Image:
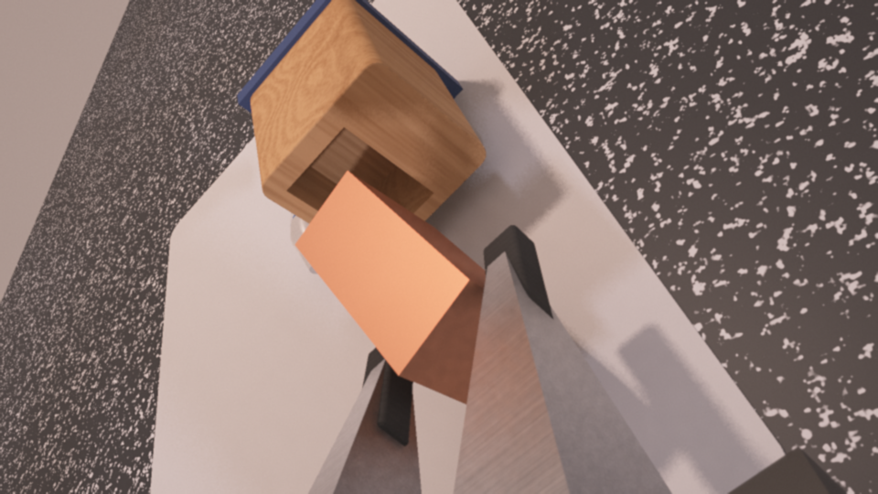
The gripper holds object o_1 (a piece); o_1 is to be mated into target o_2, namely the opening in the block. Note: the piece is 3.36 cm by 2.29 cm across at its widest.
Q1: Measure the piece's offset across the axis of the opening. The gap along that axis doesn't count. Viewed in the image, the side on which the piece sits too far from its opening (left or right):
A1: Left
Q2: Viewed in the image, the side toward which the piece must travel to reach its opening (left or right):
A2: Right
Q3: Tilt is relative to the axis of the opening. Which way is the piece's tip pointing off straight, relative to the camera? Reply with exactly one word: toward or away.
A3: away
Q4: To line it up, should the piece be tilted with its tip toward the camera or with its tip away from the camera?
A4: Tilt it 3° with its tip toward the camera.
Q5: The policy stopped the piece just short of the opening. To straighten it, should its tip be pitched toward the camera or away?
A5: Its tip should be pitched toward the camera.
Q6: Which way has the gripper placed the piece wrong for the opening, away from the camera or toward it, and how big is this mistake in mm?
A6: Toward the camera, 2 mm.
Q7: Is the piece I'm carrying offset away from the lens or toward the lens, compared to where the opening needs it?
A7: It's offset toward the lens.
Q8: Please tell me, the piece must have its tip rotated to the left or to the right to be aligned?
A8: To the right.
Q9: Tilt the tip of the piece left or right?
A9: Right
